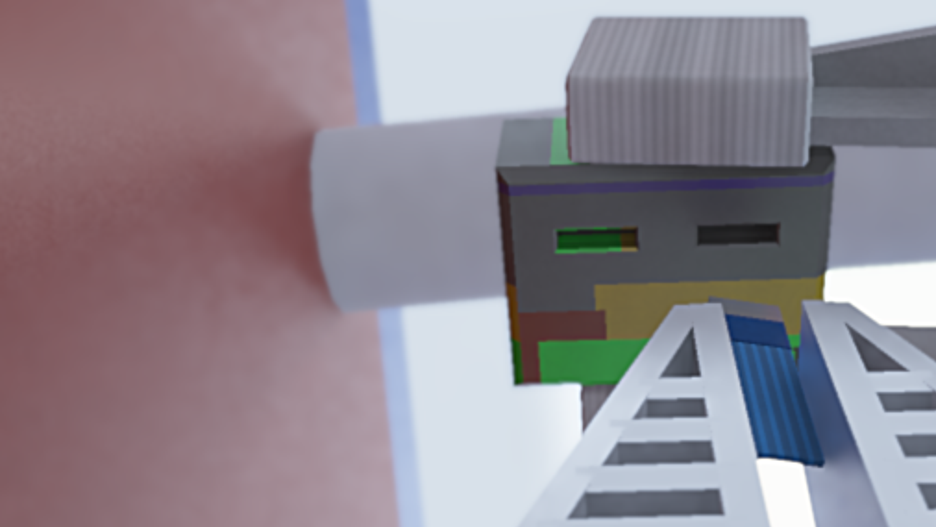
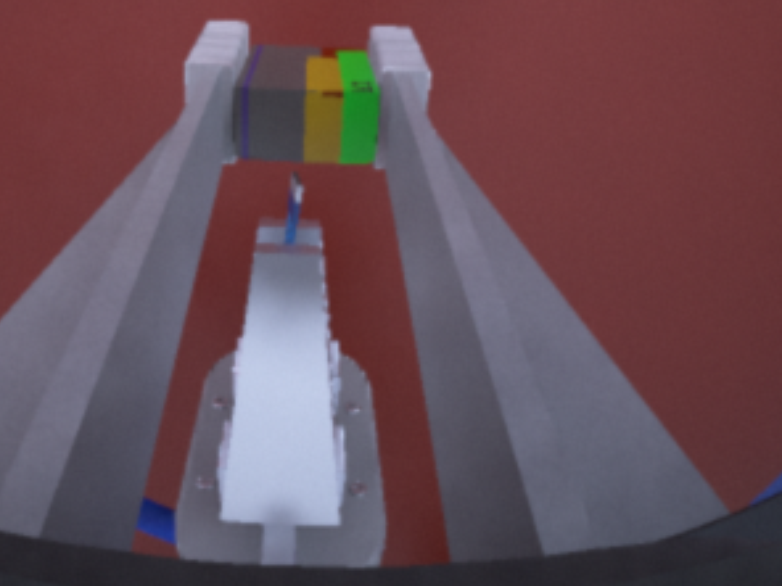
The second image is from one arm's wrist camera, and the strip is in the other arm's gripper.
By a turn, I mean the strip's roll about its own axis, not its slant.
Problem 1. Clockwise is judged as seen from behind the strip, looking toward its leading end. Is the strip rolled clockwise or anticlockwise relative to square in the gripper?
Clockwise
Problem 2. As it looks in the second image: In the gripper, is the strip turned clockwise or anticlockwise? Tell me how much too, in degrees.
11° anticlockwise
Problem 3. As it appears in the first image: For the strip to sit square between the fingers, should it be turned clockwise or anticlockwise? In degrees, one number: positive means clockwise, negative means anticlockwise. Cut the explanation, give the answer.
-11
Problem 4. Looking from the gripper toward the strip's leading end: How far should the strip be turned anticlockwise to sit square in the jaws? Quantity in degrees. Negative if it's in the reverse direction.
11
